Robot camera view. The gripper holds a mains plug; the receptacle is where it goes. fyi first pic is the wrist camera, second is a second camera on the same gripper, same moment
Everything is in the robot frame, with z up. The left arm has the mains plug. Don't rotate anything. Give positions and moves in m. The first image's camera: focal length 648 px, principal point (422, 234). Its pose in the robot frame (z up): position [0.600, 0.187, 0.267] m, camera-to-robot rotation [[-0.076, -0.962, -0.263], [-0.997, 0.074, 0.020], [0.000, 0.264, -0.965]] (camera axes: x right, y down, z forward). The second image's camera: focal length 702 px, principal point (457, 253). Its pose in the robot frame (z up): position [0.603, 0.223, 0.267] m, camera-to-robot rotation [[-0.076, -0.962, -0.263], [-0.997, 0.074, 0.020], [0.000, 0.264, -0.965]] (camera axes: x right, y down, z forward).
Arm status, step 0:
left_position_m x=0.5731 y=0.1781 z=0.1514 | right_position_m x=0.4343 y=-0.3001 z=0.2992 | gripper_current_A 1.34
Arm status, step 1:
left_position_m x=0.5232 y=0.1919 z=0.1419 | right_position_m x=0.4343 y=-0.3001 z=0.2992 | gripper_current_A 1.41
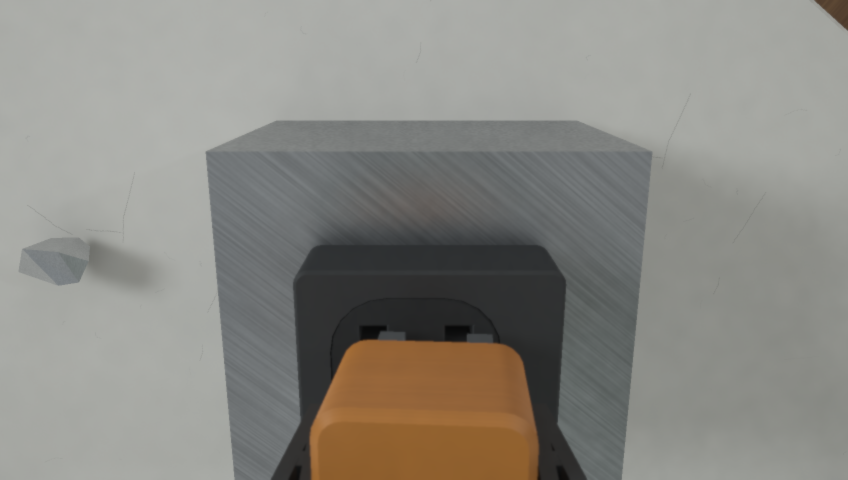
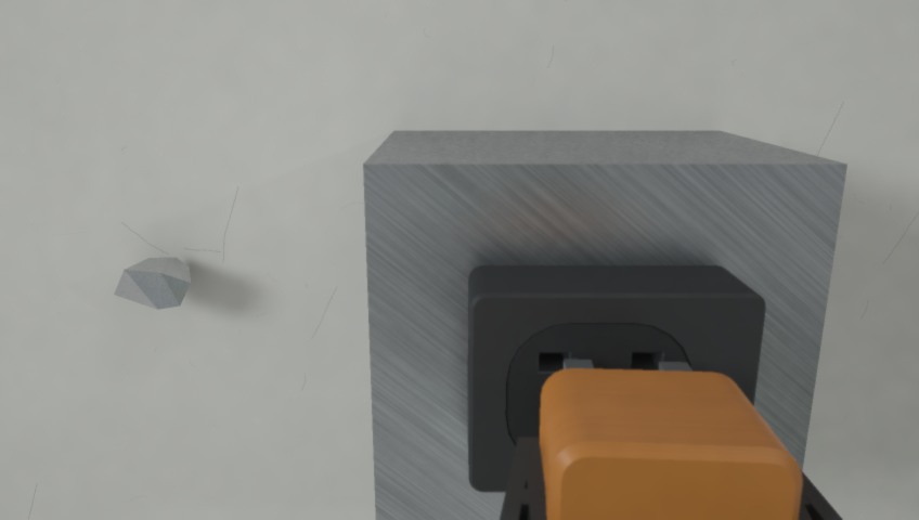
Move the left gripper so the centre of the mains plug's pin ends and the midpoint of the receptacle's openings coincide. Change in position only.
x=0.0008 y=0.0052 z=-0.0024
